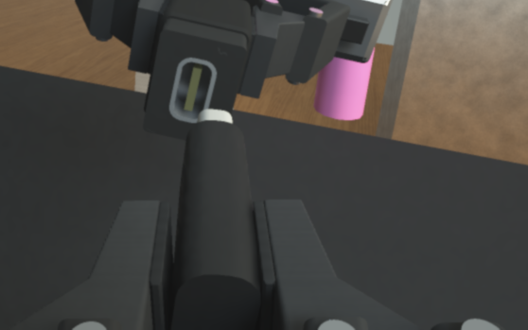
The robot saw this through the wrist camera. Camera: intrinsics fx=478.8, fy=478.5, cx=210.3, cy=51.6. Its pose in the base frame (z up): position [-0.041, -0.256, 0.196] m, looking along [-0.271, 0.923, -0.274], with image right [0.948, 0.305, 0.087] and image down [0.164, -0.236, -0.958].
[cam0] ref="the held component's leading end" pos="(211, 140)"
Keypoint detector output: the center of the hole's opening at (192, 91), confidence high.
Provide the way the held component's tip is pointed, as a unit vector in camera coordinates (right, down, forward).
[0.00, -0.39, 0.92]
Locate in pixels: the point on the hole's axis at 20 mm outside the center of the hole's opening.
(183, 133)
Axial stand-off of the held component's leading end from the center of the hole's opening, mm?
21.5 mm
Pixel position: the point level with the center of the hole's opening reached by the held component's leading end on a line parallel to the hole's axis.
(216, 94)
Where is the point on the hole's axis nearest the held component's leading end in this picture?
(182, 137)
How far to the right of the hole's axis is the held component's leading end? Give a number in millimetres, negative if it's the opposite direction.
6.2
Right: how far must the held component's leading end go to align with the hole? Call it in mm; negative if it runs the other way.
-6.2
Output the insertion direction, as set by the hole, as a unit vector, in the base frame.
[-0.26, 0.96, 0.13]
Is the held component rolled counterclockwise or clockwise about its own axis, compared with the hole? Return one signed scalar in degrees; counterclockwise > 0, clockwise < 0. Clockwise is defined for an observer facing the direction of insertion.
5
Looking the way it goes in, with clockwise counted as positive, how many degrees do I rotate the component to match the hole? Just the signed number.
+5
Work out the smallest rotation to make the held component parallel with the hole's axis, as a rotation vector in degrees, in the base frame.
[0, 0, -4]
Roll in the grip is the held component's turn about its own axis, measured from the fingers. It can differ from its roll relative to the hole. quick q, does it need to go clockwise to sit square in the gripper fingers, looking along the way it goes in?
no
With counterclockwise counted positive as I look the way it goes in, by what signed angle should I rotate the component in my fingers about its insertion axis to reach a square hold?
8°
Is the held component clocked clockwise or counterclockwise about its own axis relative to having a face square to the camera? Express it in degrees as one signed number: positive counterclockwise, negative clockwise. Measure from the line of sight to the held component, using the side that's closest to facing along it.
-8
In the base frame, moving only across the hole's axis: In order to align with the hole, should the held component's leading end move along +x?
No
